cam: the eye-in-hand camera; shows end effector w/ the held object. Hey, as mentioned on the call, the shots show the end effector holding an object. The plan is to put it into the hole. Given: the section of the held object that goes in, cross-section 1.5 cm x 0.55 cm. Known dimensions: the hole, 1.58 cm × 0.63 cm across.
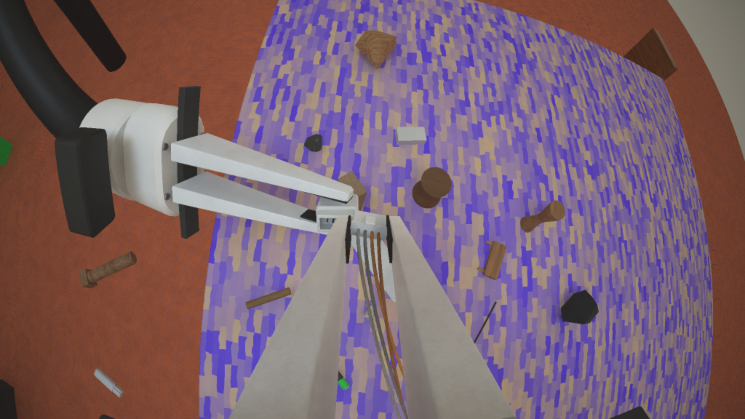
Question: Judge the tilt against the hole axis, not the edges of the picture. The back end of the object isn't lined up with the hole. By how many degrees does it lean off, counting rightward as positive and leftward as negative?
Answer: -3°
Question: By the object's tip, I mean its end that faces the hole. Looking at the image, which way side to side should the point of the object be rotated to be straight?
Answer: Left
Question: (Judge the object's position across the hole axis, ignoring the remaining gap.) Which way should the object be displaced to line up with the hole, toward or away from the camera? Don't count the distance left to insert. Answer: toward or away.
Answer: away
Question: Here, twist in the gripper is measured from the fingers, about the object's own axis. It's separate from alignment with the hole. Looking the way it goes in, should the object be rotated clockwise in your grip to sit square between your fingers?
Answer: No
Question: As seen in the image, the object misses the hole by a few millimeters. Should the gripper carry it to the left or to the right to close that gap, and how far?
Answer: To the left, 16.5 mm
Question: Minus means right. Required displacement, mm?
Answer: 16.5 mm
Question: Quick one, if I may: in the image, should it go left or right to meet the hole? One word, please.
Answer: left
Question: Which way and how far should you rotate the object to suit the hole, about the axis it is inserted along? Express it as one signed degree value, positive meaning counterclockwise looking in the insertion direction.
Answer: +10°
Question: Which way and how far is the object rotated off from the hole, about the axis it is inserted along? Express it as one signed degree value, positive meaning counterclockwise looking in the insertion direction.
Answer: -10°
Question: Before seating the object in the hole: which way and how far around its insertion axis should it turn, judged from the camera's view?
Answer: counterclockwise 10°
